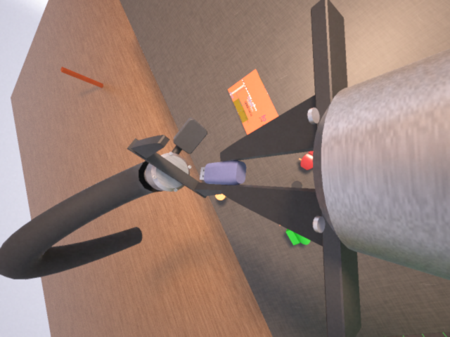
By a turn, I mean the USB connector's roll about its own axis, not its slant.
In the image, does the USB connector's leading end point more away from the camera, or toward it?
away
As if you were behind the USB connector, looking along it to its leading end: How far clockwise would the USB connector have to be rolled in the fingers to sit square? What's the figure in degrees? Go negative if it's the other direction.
-10
